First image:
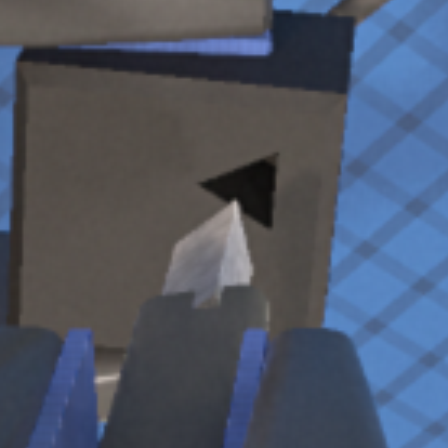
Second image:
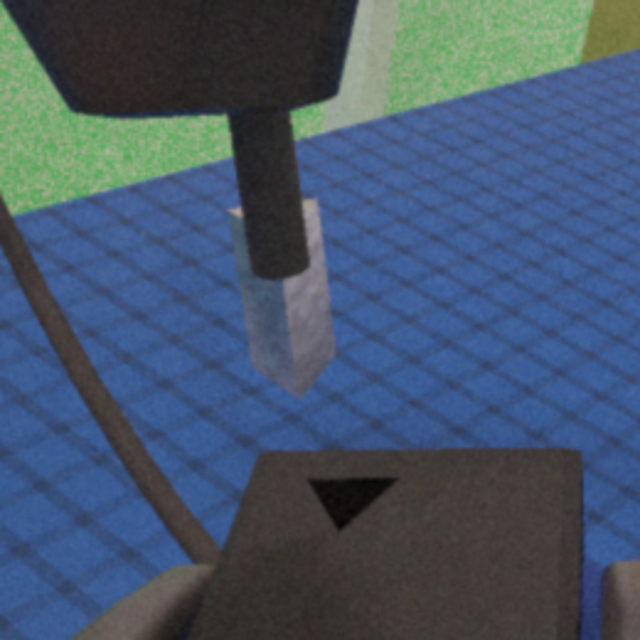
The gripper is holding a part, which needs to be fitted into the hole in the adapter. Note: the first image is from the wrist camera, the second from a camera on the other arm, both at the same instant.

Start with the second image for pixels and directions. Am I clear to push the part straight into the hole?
Not yet. Turn the part 15° clockwise, as seen from its rear end. Shift the part 3.2 mm right. Then slide it straight in.
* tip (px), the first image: (221, 236)
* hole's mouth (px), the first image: (248, 189)
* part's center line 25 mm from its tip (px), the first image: (183, 401)
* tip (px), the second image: (296, 374)
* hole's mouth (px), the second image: (348, 495)
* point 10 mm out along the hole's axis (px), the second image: (337, 407)
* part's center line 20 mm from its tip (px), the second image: (267, 167)
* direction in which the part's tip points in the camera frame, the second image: [0.01, 0.89, 0.46]
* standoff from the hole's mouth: 14.3 mm
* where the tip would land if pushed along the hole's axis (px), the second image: (314, 504)
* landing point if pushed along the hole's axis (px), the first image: (239, 161)
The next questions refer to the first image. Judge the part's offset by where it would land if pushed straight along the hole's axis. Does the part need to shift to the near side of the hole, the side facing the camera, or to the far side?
far
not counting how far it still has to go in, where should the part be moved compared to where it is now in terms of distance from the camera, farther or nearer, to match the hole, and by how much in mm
farther, 2.8 mm
